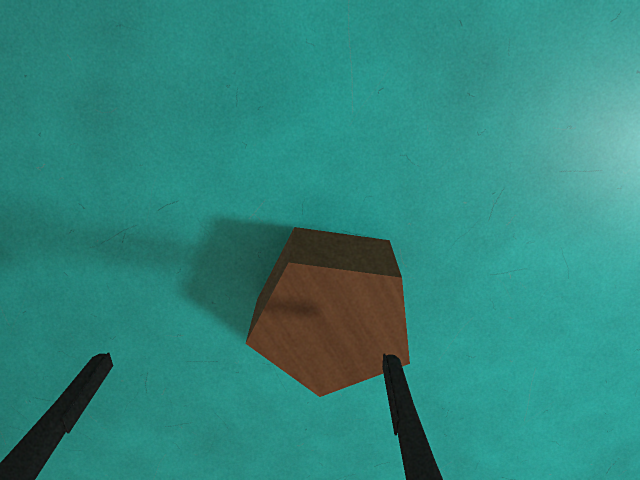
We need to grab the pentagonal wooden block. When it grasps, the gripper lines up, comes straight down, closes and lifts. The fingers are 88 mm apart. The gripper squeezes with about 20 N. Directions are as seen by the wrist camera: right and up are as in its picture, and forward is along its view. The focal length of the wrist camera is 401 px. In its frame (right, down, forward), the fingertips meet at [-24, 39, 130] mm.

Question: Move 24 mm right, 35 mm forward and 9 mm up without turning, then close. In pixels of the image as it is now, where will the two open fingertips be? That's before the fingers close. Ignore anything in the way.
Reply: [214, 312] and [427, 312]

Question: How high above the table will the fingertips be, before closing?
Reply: 17 mm

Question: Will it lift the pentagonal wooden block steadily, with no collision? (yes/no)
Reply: yes

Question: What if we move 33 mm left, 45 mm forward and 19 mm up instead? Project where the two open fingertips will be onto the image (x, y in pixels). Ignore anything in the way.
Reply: [89, 286] and [290, 286]

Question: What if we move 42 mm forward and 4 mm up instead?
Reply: [162, 320] and [367, 320]

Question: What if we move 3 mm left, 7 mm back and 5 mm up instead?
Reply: [90, 350] and [377, 351]
